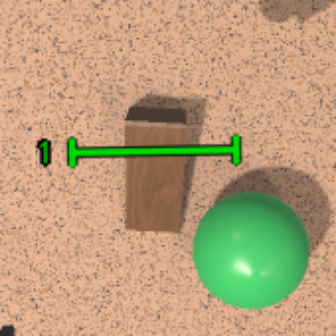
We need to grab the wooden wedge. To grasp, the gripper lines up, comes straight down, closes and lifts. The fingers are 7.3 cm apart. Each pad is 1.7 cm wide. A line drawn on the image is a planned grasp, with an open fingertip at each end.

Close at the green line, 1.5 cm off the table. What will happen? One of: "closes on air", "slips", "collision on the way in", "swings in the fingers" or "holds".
holds
